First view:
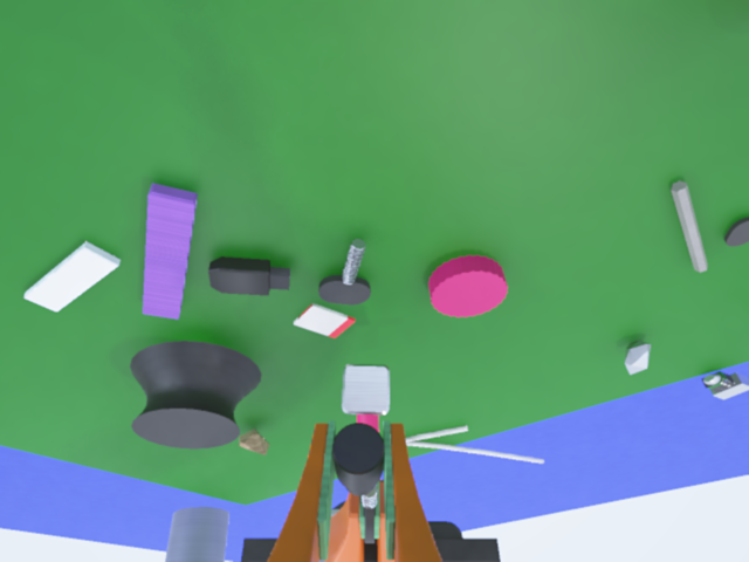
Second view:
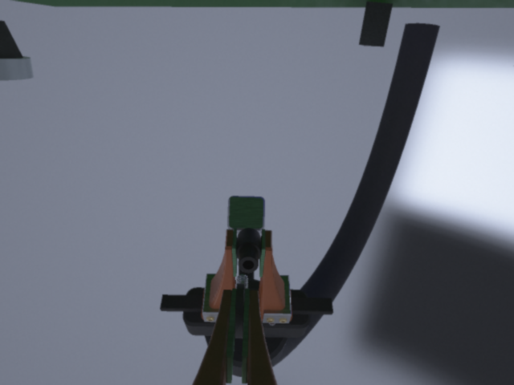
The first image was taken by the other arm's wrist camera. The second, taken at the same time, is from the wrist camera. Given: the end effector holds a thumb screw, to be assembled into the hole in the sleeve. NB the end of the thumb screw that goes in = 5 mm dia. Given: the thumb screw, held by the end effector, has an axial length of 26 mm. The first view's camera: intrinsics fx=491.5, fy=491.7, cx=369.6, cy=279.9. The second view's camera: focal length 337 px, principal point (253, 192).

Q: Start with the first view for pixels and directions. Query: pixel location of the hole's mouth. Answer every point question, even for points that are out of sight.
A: (359, 478)
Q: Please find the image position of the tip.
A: (369, 489)
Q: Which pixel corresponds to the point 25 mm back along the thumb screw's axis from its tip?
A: (369, 511)
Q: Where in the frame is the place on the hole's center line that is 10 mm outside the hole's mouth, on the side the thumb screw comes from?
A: (360, 488)
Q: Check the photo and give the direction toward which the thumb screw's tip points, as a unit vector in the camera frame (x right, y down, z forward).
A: [0.00, -0.62, -0.78]
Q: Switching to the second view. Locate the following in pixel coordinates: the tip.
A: (242, 278)
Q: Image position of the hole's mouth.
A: (248, 264)
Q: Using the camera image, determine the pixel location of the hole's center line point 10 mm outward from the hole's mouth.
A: (248, 278)
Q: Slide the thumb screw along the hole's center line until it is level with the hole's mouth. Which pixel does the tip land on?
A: (242, 264)
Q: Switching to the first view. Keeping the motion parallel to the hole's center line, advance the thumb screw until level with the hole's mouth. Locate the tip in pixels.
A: (369, 478)
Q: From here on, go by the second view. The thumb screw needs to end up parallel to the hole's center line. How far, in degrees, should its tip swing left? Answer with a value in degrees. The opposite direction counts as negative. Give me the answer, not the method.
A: 0
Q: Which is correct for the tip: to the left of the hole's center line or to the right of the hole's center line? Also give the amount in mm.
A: Left, 2.5 mm
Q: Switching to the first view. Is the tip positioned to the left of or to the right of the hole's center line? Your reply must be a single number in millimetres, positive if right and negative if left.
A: 2.5
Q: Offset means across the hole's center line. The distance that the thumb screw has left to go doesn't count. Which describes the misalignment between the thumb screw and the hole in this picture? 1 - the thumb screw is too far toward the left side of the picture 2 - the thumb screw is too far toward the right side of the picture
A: 2
